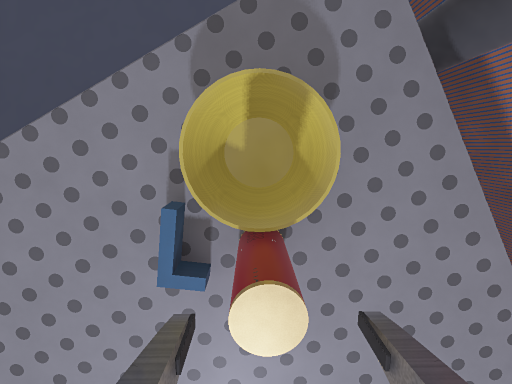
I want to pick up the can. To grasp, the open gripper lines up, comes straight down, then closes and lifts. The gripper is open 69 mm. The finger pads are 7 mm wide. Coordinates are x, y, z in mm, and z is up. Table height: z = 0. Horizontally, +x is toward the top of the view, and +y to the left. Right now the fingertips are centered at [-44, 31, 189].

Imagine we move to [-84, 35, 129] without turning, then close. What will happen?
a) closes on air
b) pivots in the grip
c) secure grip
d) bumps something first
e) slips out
c
